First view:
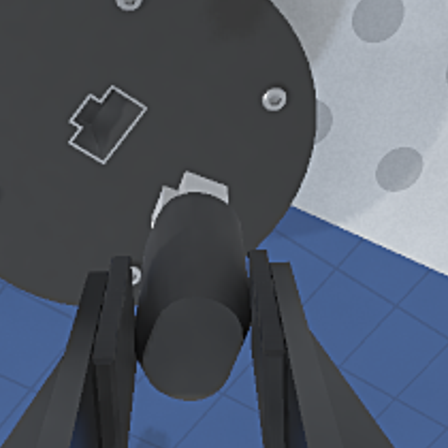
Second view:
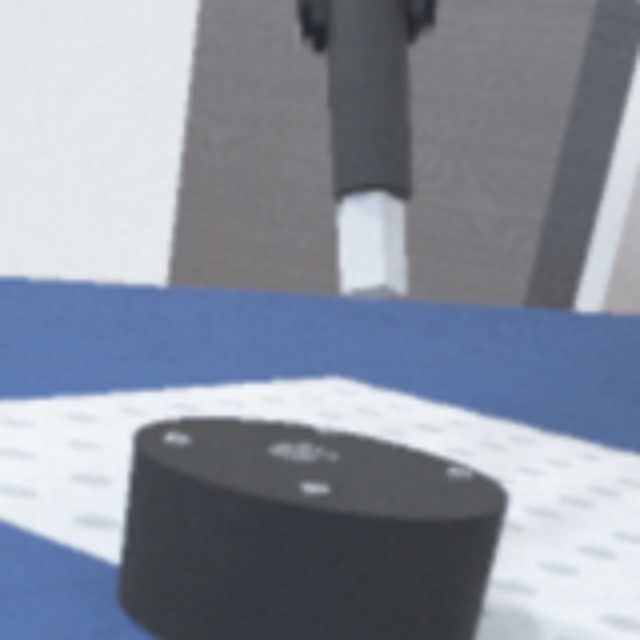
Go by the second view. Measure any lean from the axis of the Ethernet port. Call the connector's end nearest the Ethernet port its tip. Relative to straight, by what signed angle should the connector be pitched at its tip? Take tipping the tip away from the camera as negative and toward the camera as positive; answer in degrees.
-14°
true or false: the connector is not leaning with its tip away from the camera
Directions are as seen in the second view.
true
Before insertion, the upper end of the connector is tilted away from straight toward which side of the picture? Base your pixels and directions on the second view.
Left
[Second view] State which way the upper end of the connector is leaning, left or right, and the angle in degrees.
Left, 13 degrees
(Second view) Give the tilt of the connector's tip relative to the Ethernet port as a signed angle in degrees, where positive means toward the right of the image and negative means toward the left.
+13°
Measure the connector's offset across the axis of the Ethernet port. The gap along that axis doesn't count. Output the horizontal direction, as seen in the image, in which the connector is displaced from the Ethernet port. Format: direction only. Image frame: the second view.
right
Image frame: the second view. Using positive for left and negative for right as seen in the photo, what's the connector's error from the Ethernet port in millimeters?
-7.9 mm
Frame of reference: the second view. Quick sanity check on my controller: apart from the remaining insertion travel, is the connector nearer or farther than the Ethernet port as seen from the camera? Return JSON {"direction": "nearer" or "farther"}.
{"direction": "nearer"}
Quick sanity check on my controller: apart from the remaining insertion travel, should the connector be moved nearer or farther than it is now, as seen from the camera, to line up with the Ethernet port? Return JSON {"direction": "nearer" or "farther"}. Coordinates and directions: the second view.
{"direction": "farther"}
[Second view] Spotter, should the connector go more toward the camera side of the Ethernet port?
No
